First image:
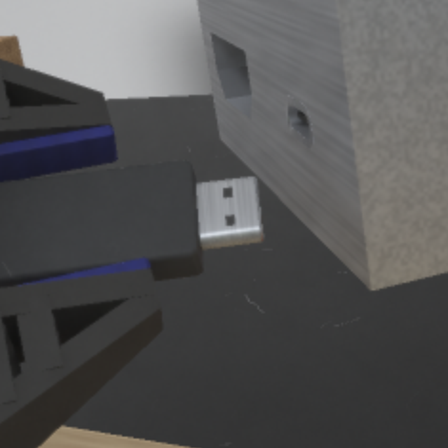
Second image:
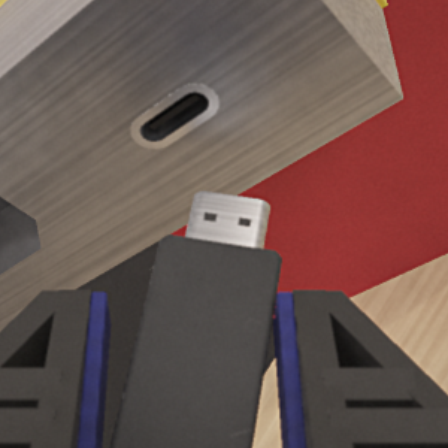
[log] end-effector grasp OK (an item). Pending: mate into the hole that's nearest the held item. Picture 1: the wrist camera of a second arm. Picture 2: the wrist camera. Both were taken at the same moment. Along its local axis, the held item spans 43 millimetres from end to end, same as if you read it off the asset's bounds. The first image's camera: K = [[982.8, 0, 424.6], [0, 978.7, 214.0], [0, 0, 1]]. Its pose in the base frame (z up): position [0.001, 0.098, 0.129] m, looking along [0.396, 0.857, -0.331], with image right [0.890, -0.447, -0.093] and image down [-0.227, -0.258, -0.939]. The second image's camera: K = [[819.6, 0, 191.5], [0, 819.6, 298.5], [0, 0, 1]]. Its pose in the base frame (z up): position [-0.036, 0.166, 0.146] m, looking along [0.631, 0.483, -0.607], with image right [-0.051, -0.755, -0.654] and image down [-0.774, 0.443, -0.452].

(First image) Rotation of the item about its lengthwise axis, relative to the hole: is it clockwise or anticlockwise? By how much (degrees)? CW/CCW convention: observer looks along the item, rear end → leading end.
Clockwise, 41°
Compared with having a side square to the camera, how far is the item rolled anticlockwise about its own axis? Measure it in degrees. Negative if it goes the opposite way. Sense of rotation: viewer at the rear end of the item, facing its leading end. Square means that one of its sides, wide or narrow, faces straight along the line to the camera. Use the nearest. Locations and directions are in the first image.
31
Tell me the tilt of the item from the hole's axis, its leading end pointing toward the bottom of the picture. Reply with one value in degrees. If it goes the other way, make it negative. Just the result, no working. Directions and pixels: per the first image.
4
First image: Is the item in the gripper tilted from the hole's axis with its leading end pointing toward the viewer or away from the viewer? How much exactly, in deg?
Toward, 13°
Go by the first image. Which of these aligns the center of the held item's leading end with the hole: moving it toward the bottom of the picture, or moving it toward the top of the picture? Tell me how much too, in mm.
Up, 9 mm
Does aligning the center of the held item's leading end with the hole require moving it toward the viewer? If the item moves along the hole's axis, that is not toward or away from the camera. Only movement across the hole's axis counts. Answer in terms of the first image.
Yes
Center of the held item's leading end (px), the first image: [260, 208]
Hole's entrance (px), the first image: [298, 121]
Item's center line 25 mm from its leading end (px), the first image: [31, 237]
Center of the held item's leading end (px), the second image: [232, 200]
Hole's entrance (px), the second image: [173, 117]
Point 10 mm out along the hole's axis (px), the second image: [172, 185]
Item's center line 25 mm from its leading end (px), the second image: [188, 417]
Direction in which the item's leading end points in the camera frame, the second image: [0.19, -0.87, 0.46]
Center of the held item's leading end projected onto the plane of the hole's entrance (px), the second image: [230, 162]
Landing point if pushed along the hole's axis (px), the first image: [310, 197]
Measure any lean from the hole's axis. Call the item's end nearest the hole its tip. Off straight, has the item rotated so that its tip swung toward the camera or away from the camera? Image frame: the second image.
Toward the camera
